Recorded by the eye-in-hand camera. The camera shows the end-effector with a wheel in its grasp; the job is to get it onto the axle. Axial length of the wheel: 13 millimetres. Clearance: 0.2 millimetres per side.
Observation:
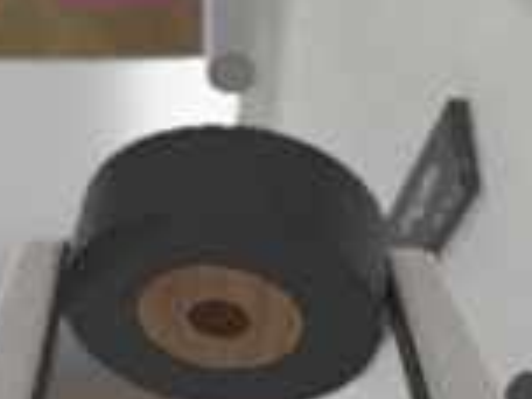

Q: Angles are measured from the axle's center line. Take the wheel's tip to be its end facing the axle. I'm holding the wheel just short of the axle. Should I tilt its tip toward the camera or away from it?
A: Away from the camera.
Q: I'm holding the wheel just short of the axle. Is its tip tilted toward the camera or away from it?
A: Toward the camera.
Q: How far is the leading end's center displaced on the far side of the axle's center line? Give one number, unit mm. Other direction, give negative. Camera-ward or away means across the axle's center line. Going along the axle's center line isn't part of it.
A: +4.5
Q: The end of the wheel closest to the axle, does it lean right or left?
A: It leans right.
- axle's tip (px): (231,74)
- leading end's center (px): (233,229)
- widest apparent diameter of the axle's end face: 53 px
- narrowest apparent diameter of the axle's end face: 42 px
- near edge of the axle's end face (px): (230,53)
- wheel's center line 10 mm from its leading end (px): (223,296)
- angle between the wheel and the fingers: 24 deg
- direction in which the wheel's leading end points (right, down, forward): [0.15, -0.75, 0.64]
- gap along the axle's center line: 23.7 mm
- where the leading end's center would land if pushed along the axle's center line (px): (231,102)
